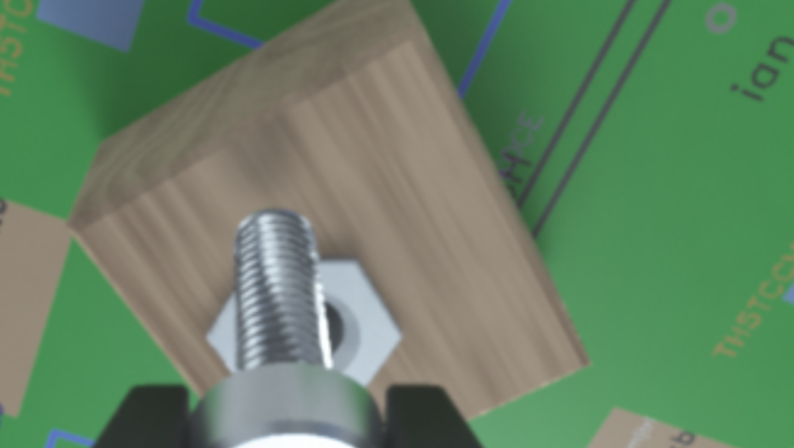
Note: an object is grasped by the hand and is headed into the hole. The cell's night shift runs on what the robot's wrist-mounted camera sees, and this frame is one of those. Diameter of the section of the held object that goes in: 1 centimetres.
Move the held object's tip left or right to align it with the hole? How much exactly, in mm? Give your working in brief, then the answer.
Tip at (274, 239), hole at (305, 338)
Gap along the axis ≈ 4.8 mm
Pushed straight in, it lands at (275, 222)
Its miss has a component of 29.1 px left
Scale that way ≈ 7.85 px/mm
Offset = 29.1 / 7.85 = 3.7 mm
Answer: 3.7 mm right
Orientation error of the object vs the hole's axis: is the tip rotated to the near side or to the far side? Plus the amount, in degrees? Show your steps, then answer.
If it were straight, the object would be seen about 26° from end-on
It's seen about 38° from end-on
Its tail end leans 38 - 26 = 12° to the far side, so its tip points to the near side
Answer: 12° to the near side
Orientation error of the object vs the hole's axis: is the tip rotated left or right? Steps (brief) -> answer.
Tip at (274, 239)
30 mm back along its center line: (285, 426)
If it were straight, that would be at (271, 378)
The difference has a component of 13.3 px right
At about 10.38 px/mm, that's 13.3 / 10.38 = 1.3 mm
Its tail end leans asin(1.3 / 30) = 2° that way, so its tip points left
Answer: left
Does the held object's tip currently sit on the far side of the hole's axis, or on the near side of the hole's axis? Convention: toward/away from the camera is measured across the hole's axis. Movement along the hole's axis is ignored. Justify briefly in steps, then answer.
Tip at (274, 239), hole at (305, 338)
Gap along the axis ≈ 4.8 mm
Pushed straight in, it lands at (275, 222)
Its miss has a component of 116.4 px to the near side
Scale that way ≈ 6.93 px/mm
Offset = 116.4 / 6.93 = 16.8 mm
Answer: near side
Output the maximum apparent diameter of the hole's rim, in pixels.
81
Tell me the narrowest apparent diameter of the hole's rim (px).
69
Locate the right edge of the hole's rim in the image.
(345, 338)
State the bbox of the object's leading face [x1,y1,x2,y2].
[234, 206, 314, 270]
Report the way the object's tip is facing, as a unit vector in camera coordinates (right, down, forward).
[-0.04, -0.69, 0.72]
